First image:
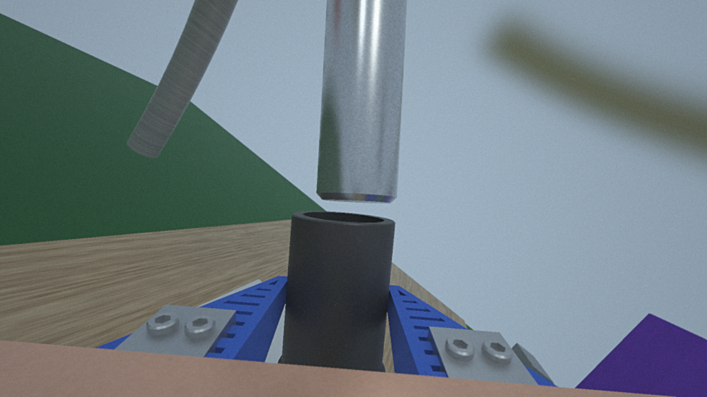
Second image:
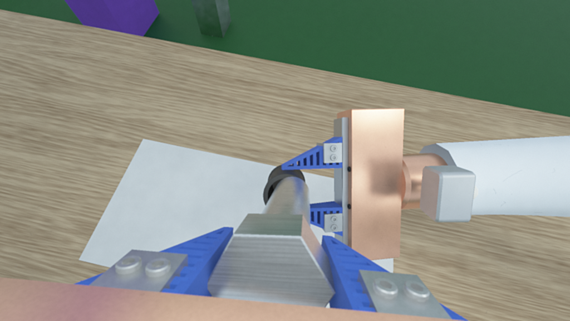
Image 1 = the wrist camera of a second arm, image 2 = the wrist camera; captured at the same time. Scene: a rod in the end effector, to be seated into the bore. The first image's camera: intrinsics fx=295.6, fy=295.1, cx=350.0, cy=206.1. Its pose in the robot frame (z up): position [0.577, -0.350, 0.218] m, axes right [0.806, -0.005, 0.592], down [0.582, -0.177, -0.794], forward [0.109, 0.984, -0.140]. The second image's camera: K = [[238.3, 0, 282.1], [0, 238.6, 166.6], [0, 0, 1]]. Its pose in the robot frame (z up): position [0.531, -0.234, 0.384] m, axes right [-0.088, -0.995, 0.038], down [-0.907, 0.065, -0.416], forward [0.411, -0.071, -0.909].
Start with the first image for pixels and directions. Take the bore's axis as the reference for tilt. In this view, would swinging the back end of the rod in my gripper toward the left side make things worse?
Yes
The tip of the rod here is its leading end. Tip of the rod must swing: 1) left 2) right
1
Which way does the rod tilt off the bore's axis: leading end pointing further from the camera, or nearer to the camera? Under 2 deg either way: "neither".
Nearer
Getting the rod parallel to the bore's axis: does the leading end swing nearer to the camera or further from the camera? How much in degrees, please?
Further, 4 deg
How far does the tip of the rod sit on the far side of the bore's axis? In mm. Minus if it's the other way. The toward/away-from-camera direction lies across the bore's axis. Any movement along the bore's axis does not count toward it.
-6
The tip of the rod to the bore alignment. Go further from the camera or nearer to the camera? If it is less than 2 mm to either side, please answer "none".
Further
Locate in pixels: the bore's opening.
[343, 216]
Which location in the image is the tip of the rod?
[356, 201]
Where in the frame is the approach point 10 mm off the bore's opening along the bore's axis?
[346, 188]
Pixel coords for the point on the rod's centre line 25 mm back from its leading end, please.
[360, 126]
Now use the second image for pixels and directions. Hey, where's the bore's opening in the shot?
[285, 196]
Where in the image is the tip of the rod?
[292, 193]
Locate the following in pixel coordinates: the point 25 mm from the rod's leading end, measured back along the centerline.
[289, 202]
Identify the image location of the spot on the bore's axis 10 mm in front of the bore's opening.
[285, 199]
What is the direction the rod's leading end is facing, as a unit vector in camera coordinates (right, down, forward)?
[0.11, -0.16, 0.98]
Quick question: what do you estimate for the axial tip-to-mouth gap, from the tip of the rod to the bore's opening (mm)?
6 mm
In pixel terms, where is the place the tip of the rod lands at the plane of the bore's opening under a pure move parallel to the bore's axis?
[292, 191]
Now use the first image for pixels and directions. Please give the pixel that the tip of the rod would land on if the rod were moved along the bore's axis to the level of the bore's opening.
[354, 219]
